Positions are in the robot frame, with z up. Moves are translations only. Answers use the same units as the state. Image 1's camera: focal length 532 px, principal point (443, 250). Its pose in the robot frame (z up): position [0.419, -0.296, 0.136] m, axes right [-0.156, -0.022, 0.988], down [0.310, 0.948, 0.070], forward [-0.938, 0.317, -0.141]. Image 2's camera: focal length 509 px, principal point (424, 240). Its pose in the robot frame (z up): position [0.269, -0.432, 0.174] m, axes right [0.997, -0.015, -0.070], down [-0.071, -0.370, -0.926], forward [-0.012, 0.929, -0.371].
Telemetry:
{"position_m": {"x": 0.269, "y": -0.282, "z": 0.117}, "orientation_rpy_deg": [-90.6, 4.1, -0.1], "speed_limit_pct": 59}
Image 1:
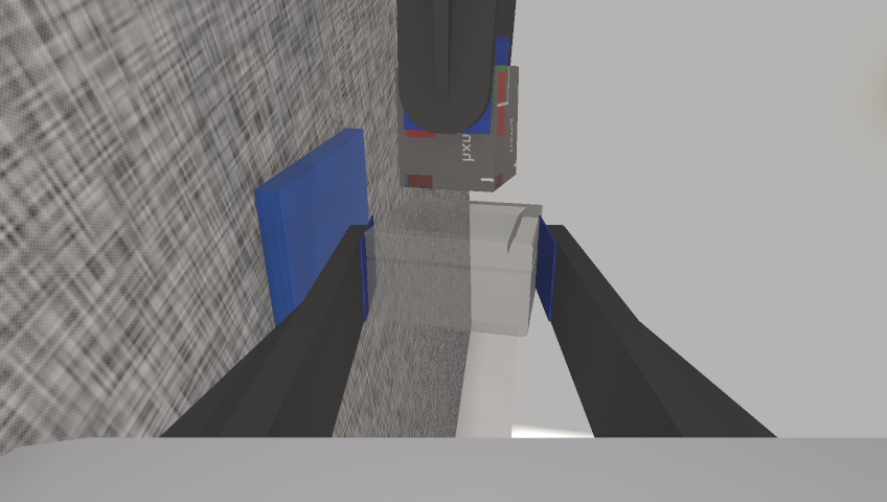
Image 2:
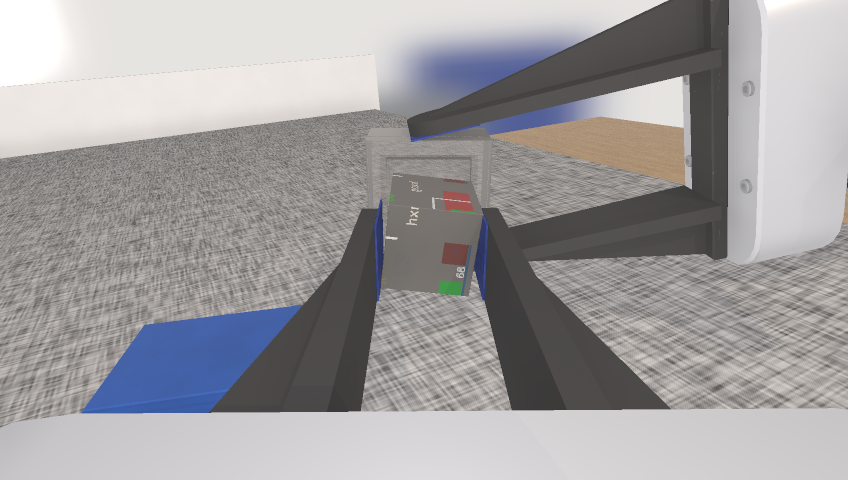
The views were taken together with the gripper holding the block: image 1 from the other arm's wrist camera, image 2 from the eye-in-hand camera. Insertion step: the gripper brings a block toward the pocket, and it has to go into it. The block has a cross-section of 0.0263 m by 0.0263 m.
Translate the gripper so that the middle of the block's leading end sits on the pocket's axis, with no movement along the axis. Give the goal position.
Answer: {"x": 0.270, "y": -0.282, "z": 0.118}
